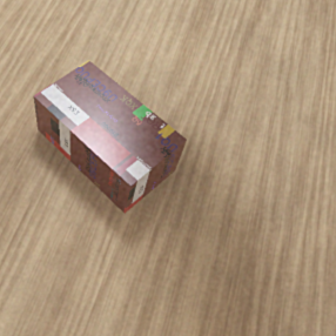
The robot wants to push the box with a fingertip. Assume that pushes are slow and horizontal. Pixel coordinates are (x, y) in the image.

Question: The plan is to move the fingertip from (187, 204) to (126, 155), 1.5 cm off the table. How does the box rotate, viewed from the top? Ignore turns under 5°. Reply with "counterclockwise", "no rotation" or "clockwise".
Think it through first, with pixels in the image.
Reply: In the image, it goes mostly left.
The center of mass is at (106, 134). Projected to the push's height, it's at (105, 139).
The push's line passes through the center of mass.
Pushing left, through the center of mass, slides it with almost no turn.
Answer: no rotation
